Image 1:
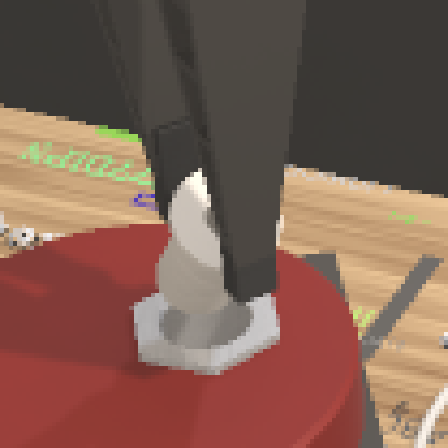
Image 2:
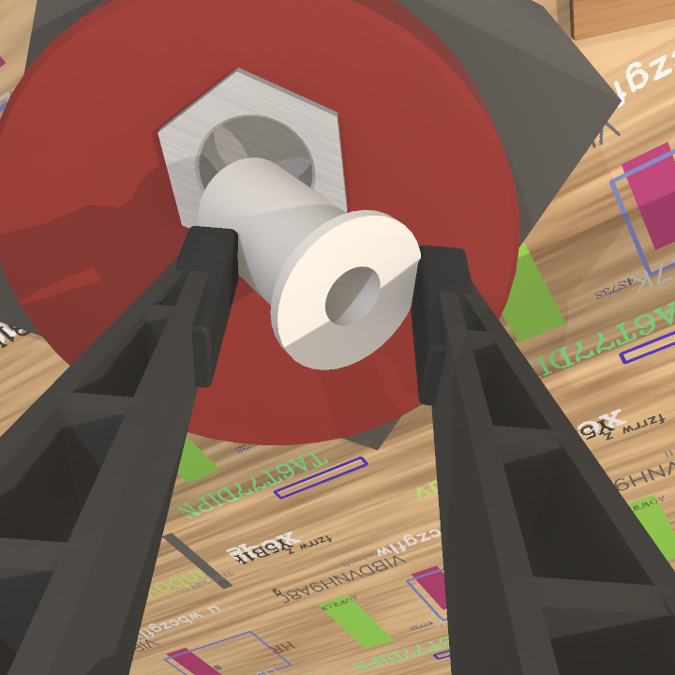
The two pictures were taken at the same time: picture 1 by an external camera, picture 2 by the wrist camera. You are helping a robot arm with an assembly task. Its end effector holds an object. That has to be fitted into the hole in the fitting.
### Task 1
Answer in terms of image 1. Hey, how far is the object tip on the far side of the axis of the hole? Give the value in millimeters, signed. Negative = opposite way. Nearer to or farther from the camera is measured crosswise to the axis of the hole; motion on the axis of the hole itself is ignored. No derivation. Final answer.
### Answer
-0.4
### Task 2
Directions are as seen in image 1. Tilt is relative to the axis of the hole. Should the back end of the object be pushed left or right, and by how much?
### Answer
Left, 15°
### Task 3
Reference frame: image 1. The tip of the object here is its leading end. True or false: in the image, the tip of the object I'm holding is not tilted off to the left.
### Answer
False
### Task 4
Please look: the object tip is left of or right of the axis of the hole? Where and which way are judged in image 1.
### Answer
left
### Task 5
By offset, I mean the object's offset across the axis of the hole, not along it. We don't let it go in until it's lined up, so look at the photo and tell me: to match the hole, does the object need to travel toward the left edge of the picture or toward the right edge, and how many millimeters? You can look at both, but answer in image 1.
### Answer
Toward the right edge, 1.0 mm
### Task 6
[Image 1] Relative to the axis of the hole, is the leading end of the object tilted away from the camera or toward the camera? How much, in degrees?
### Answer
away, 32°
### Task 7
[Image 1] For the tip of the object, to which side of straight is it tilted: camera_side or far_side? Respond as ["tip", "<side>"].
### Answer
["tip", "far_side"]
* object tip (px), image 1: (195, 278)
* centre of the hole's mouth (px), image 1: (205, 318)
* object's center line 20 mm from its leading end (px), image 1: (213, 243)
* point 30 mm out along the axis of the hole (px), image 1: (191, 216)
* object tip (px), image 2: (247, 209)
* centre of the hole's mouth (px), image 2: (255, 173)
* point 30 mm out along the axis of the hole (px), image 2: (232, 253)
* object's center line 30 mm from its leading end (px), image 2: (338, 284)
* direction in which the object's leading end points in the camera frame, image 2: [-0.55, -0.50, 0.67]
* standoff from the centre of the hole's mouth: 12.5 mm
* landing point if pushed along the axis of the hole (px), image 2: (255, 179)
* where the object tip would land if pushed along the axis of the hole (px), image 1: (201, 320)
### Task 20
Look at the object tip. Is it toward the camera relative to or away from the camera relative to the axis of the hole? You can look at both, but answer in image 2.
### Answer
away
